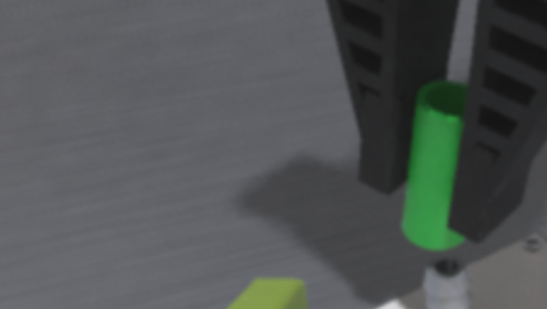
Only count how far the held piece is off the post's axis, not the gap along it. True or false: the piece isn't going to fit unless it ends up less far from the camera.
True
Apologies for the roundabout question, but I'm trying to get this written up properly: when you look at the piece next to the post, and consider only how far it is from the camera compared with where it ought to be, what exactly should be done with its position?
Move it closer to the camera
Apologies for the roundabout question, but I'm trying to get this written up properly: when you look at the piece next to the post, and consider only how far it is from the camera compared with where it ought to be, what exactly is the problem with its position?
It's too far from the camera
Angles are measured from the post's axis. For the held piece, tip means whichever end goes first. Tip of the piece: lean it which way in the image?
Right
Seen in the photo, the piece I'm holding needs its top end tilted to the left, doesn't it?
Yes
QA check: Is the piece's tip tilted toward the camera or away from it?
The tip is tilted 7° away from the camera.
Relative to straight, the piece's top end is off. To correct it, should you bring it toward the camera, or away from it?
away
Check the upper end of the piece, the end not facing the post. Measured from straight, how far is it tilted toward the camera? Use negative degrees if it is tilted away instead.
7°
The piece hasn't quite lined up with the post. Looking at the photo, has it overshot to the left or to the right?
It has overshot to the left.
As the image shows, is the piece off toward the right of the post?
No
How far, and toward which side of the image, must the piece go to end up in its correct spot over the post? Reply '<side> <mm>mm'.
right 2.1mm
